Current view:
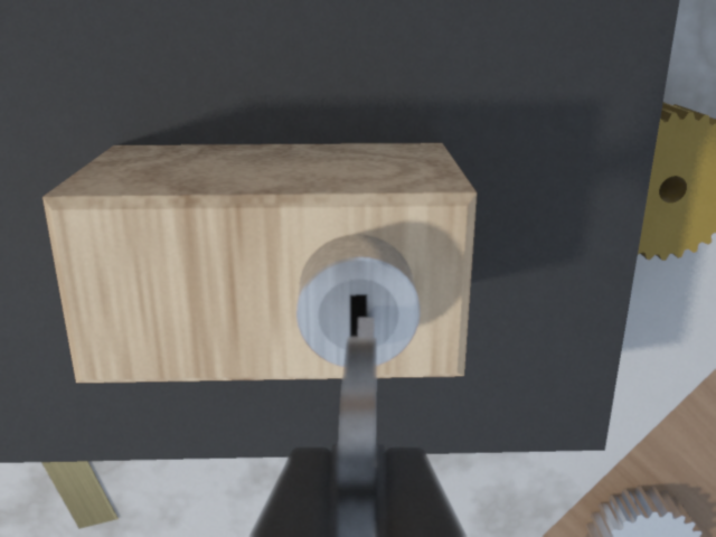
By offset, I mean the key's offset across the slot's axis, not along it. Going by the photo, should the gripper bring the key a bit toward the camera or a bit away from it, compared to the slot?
A bit toward the camera, 3 mm.
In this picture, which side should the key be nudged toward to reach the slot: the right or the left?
It should be nudged toward the left.
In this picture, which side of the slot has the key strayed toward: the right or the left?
It has strayed toward the right.
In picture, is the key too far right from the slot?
Yes
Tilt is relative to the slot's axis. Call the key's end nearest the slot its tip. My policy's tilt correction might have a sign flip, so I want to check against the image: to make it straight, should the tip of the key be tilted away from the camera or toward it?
The tip should be tilted toward the camera.
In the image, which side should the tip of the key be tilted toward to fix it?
Left
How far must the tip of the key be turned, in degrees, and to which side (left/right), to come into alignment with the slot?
4 degrees, left
